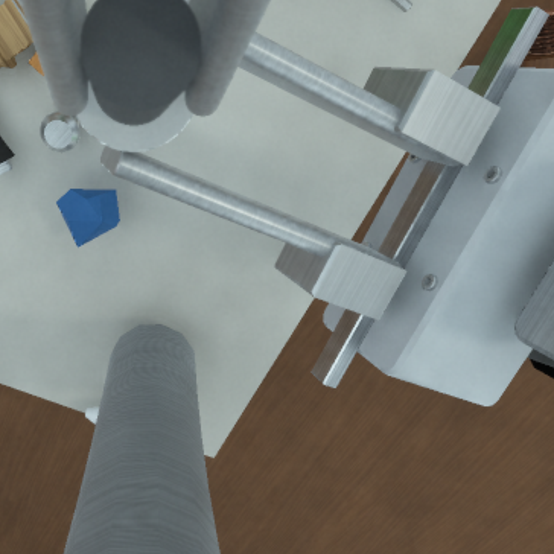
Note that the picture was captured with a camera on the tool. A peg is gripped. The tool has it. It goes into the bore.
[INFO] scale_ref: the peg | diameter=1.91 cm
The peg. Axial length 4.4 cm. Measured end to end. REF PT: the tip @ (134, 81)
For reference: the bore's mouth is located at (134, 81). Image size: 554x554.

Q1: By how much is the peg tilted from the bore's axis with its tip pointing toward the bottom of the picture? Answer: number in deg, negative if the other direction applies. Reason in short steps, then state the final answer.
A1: Tip at (134, 81)
30 mm back along its center line: (138, 61)
If it were straight, that would be at (135, 75)
The difference has a component of 14.9 px toward the top of the picture
At about 5.95 px/mm, that's 14.9 / 5.95 = 2.5 mm
Its tail end leans asin(2.5 / 30) = 5° that way, so its tip points toward the bottom of the picture
Final answer: 5
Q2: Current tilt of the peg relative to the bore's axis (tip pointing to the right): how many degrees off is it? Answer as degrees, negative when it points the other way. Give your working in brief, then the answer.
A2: Tip at (134, 81)
30 mm back along its center line: (138, 61)
If it were straight, that would be at (135, 75)
The difference has a component of 2.7 px to the right
At about 5.52 px/mm, that's 2.7 / 5.52 = 0.5 mm
Its tail end leans asin(0.5 / 30) = 1° that way, so its tip points to the left
Final answer: -1
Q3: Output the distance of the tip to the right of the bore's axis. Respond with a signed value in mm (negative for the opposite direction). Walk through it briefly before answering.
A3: Tip at (134, 81), bore at (134, 81)
Gap along the axis ≈ 1.0 mm
Pushed straight in, it lands at (134, 81)
Its miss has a component of 0.2 px to the right
Scale that way ≈ 4.34 px/mm
Offset = 0.2 / 4.34 = 0.0 mm
Final answer: 0.0
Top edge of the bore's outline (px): (134, 35)
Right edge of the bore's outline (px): (175, 81)
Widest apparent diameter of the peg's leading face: 89 px
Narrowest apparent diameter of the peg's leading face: 83 px
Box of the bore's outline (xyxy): [92, 36, 175, 125]
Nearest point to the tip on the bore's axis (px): (134, 81)
